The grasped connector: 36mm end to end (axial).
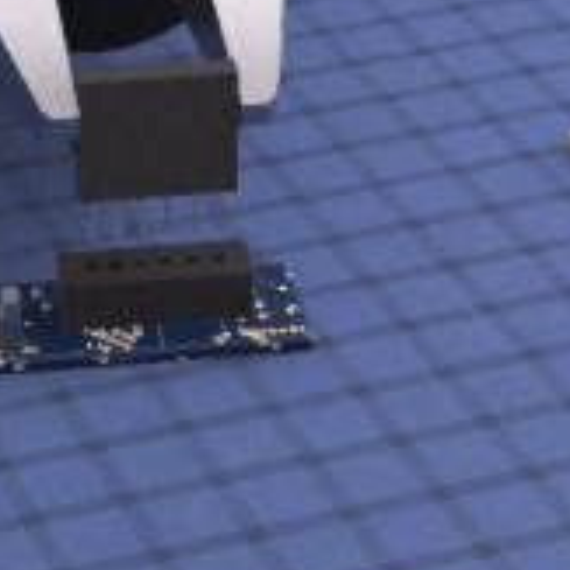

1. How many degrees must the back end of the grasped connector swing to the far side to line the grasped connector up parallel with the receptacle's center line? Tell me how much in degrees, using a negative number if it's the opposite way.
0.0
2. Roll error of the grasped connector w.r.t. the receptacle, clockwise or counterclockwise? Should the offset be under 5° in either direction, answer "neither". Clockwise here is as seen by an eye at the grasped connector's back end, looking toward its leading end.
neither
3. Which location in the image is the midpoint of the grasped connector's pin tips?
[156, 233]
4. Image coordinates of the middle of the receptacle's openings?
[154, 261]
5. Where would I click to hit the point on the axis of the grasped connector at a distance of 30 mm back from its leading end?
[155, 100]
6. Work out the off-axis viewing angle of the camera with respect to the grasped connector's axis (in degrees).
59.7°
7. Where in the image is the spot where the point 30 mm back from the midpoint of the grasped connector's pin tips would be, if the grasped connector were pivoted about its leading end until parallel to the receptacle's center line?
[155, 100]
